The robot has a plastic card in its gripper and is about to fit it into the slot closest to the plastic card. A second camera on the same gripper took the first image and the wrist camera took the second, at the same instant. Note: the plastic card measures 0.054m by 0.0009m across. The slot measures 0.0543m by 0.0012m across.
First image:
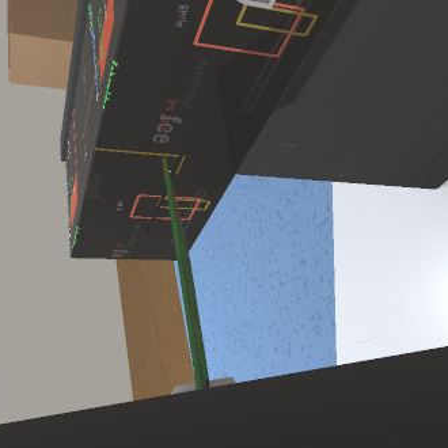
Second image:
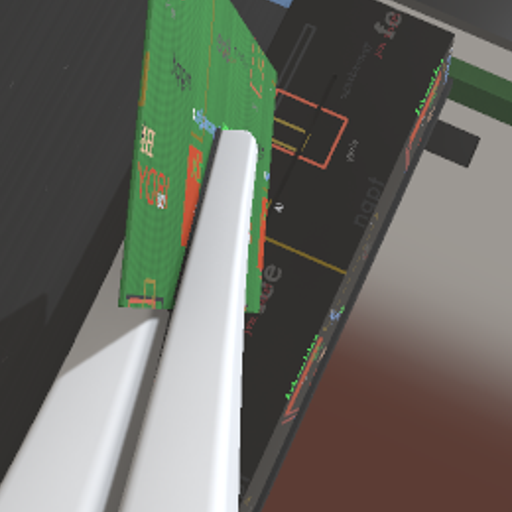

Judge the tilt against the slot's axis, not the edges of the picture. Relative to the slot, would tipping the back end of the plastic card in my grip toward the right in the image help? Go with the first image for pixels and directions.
No
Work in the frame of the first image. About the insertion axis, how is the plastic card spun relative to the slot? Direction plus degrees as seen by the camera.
CCW 21°
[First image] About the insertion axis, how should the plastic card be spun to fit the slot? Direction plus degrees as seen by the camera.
CW 21°
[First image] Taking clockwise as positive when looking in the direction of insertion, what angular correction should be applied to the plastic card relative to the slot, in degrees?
21°
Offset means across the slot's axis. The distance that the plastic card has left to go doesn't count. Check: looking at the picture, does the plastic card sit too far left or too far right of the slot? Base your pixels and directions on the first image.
Too far right
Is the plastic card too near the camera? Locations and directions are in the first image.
Yes
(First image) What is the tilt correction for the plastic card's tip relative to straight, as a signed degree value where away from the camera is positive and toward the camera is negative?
-3°
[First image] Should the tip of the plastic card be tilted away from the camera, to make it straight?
No
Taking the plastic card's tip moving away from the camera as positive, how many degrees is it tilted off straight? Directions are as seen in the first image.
3°
